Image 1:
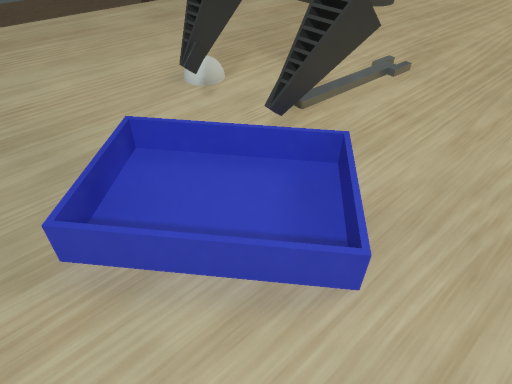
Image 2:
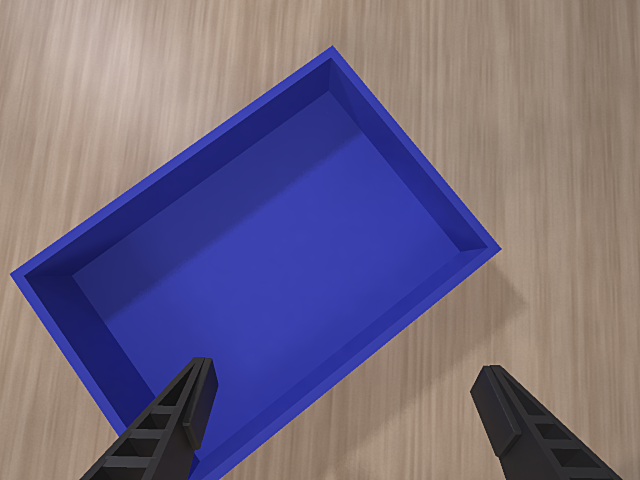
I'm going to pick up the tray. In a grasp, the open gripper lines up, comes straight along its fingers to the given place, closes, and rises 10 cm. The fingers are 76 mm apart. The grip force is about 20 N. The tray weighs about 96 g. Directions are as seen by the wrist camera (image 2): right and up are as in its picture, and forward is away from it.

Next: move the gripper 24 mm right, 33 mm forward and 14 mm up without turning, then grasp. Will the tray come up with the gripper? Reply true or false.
false
